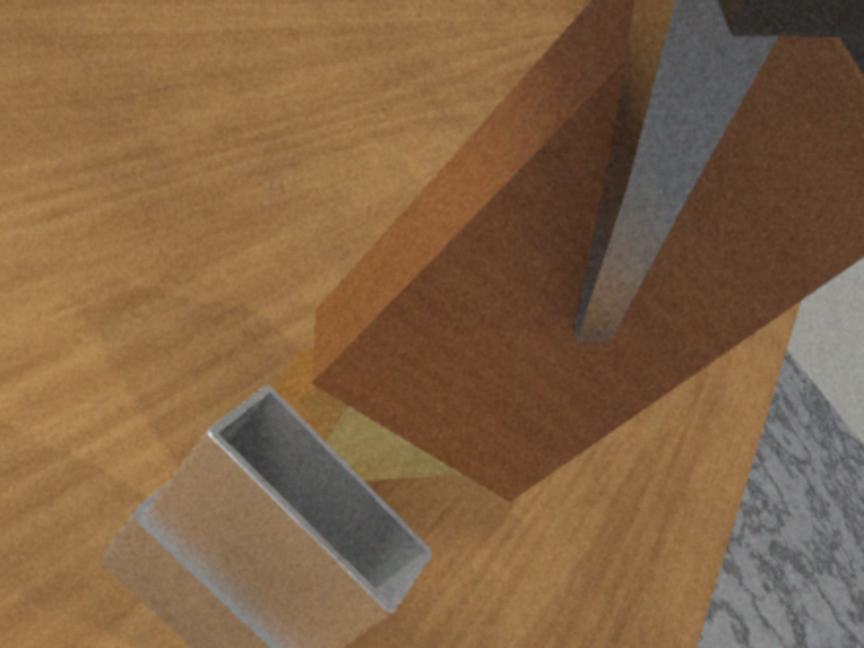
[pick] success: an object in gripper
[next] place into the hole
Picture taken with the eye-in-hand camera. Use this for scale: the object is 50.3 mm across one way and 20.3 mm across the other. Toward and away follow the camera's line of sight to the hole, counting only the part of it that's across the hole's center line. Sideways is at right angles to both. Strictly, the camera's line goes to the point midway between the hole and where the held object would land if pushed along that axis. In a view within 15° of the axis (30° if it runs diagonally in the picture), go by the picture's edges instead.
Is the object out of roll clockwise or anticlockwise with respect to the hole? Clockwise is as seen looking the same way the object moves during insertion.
anticlockwise
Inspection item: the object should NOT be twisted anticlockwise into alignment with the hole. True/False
True
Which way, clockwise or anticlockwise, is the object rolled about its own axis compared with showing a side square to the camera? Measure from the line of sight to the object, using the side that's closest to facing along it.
anticlockwise
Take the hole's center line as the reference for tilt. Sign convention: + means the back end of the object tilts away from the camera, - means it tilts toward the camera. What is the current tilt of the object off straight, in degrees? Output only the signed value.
+4
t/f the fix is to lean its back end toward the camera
true
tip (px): (415, 412)
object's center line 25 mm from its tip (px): (509, 330)
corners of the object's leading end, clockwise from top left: (315, 315), (497, 434), (506, 500), (312, 384)
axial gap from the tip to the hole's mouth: 32 mm
